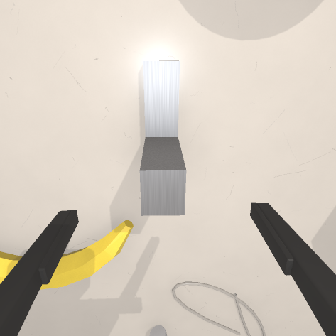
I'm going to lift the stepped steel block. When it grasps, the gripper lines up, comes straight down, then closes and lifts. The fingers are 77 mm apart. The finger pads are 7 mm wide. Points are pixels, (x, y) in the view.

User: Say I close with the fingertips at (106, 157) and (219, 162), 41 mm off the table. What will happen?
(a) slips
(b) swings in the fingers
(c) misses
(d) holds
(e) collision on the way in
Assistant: d
